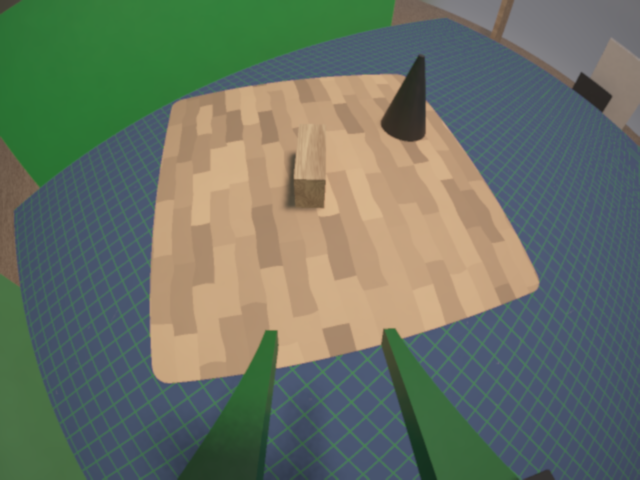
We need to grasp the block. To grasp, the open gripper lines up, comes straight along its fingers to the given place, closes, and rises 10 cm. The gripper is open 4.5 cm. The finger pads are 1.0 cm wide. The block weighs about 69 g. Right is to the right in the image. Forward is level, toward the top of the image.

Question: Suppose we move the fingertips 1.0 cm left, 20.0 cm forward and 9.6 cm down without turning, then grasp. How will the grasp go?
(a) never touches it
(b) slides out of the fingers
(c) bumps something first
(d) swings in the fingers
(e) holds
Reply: e
